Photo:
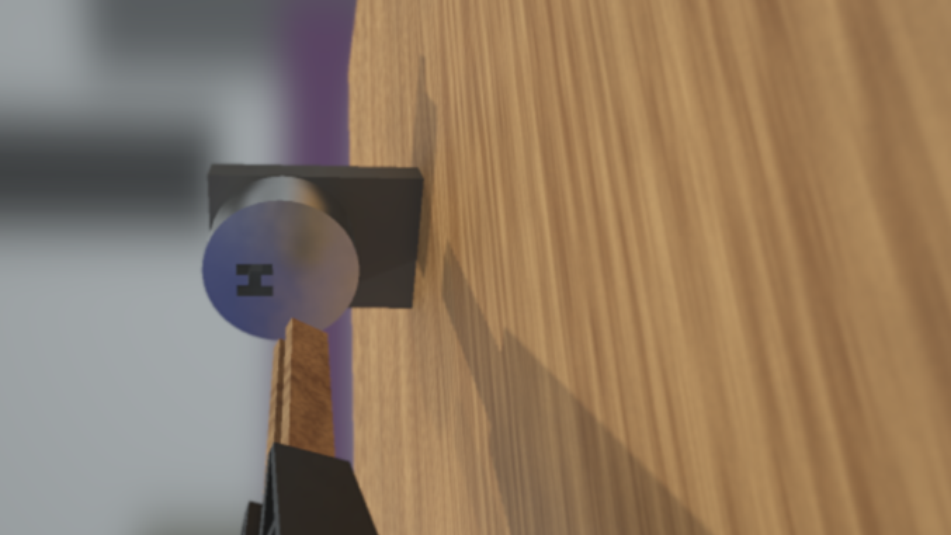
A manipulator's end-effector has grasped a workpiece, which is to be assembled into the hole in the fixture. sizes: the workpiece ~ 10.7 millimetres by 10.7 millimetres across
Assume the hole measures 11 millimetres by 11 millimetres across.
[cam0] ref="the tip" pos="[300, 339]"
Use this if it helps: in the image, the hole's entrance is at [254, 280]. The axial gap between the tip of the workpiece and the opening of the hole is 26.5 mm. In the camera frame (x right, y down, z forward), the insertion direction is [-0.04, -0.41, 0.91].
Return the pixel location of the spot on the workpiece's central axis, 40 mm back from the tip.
[300, 437]

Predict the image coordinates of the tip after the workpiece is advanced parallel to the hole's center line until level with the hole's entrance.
[300, 293]

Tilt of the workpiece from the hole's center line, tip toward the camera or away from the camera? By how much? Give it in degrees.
0°

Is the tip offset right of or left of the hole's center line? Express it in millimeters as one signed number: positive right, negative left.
14.2

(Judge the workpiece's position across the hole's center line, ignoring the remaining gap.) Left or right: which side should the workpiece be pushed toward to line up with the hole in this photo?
left

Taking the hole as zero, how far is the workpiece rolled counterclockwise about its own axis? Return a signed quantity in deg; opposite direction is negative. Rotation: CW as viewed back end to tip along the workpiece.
-27

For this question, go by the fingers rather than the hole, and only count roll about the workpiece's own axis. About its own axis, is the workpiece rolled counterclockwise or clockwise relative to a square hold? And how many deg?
Clockwise, 9°

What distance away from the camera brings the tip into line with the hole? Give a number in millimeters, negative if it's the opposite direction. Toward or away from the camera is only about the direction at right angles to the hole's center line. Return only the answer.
-3.3

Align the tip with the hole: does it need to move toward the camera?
Yes
